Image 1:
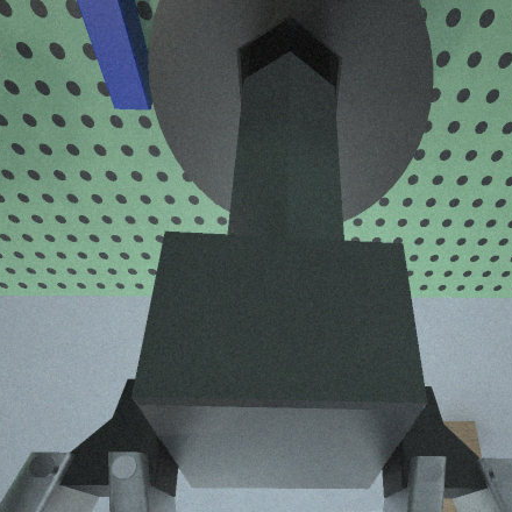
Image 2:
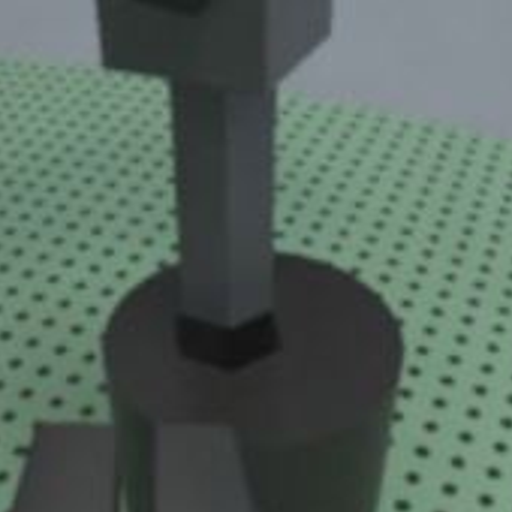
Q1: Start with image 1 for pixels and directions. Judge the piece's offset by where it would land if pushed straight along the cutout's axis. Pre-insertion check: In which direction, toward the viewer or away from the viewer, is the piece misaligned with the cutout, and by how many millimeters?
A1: Toward the viewer, 0.6 mm
